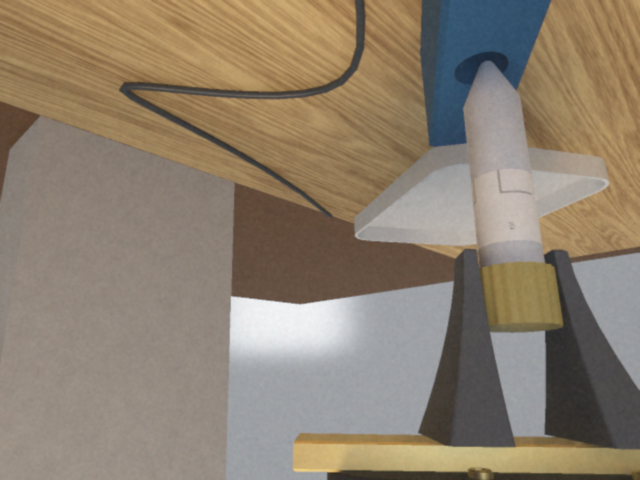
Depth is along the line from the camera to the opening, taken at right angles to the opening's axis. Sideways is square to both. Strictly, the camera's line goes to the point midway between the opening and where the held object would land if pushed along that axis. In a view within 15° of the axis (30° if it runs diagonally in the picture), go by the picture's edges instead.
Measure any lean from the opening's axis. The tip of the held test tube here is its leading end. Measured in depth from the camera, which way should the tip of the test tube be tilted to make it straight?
Toward the camera
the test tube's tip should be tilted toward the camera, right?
yes
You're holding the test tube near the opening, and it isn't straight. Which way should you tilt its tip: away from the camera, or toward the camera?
toward
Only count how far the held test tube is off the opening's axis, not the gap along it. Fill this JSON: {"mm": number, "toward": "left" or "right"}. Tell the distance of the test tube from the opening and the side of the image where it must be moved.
{"mm": 2, "toward": "left"}
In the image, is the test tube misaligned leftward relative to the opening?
No
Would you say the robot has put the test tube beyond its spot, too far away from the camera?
No
